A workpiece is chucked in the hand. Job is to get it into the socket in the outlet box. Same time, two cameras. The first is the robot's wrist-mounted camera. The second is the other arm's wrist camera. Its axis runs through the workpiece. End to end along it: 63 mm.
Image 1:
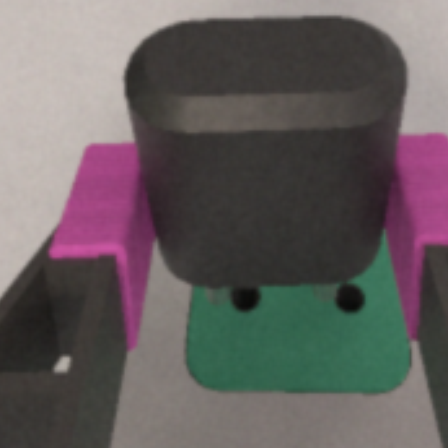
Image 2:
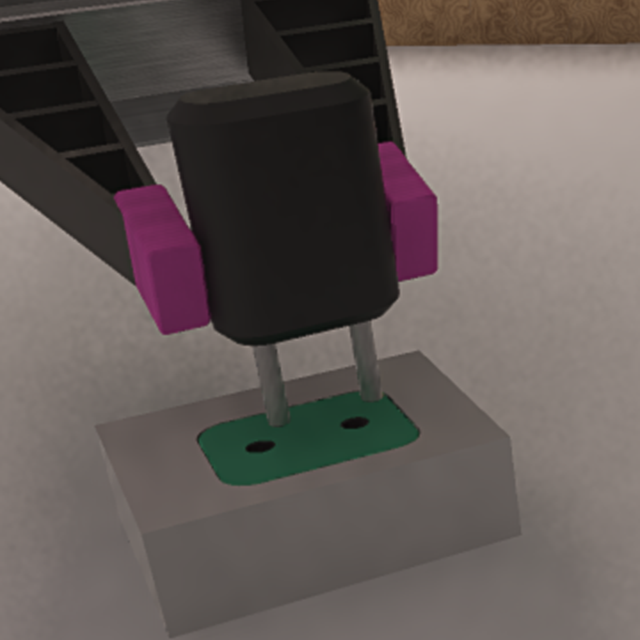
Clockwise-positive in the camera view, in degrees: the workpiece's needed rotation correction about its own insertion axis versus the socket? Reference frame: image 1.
3°
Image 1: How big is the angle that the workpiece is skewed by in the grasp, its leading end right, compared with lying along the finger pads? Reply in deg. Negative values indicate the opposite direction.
0
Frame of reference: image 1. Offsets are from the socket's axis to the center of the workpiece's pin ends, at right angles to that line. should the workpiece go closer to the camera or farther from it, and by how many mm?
farther from the camera, 1 mm
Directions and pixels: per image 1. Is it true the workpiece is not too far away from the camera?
Yes
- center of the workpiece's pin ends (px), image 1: (271, 292)
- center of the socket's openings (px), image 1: (297, 297)
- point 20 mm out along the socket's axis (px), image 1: (298, 240)
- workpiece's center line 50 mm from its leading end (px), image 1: (267, 117)
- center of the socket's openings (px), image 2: (308, 434)
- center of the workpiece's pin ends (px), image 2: (326, 411)
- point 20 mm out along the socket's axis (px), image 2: (289, 340)
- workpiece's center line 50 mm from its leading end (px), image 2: (280, 158)
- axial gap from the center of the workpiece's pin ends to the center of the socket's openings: 4 mm
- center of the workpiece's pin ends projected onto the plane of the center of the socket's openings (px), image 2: (329, 427)
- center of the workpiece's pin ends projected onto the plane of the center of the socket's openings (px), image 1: (271, 301)
